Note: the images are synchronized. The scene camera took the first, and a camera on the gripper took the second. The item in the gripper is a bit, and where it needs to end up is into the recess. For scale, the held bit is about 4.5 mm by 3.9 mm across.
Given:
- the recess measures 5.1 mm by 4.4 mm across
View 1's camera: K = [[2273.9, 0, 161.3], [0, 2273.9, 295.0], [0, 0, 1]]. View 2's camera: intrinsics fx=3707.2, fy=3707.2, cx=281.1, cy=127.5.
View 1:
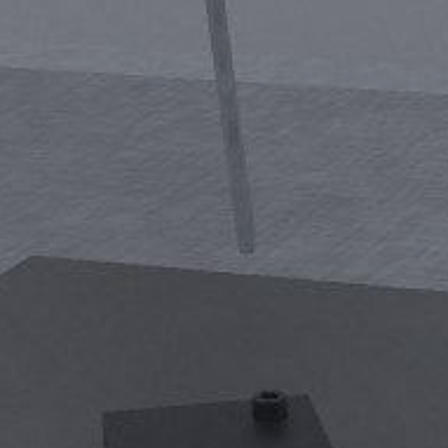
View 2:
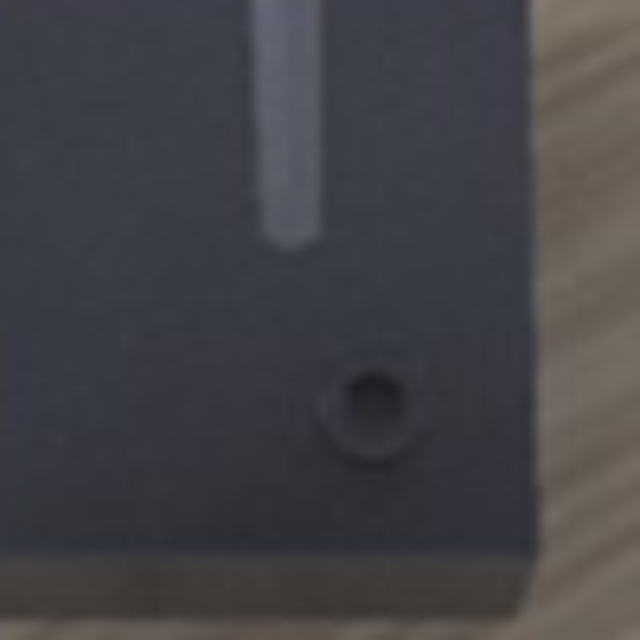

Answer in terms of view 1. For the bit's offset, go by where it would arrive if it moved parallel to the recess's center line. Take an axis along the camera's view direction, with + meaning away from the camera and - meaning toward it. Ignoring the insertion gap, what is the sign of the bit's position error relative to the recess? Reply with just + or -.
-
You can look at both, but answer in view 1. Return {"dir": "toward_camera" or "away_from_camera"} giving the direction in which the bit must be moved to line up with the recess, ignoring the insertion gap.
{"dir": "away_from_camera"}
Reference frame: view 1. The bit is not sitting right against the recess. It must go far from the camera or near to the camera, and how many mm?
Far from the camera, by 7.1 mm.
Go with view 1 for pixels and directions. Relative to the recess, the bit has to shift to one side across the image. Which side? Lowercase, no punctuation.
right
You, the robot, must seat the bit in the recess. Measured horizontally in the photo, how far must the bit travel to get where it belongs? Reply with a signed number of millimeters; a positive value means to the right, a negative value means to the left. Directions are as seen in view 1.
+3.5 mm
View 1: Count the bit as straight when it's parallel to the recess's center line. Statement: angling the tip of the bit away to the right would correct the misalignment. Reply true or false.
false
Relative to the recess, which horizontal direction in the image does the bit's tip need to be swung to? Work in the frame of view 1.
Left
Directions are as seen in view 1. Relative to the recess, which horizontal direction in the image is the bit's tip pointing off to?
Right
